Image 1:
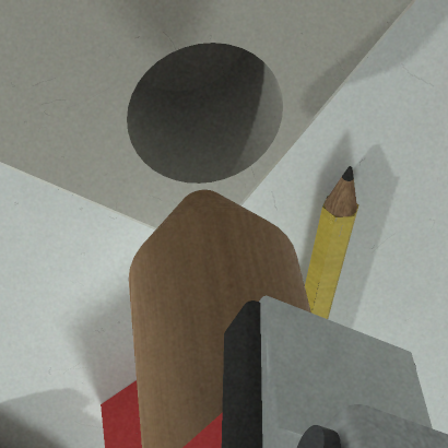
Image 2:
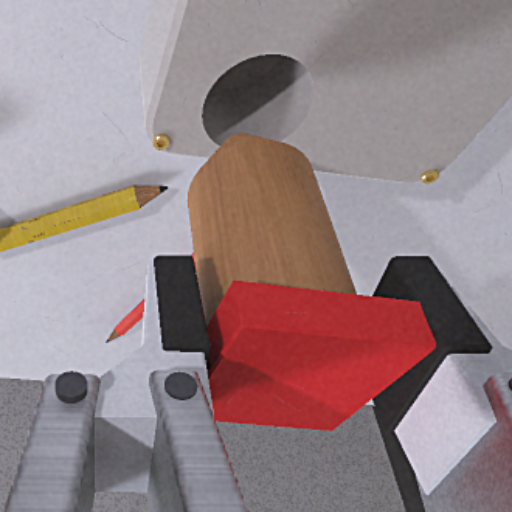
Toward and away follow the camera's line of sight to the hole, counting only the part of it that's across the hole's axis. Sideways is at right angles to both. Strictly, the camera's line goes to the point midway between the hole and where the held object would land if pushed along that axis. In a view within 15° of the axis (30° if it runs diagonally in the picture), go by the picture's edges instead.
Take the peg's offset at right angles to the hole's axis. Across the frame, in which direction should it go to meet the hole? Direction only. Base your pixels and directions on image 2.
right
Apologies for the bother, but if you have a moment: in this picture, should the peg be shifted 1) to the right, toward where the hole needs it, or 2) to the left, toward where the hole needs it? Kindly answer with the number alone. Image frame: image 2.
1
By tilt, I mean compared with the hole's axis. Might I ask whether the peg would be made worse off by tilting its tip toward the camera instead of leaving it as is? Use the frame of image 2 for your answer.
No
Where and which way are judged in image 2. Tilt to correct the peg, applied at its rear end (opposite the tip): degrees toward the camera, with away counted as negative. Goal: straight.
-2°
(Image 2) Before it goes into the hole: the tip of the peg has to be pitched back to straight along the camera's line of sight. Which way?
Toward the lens
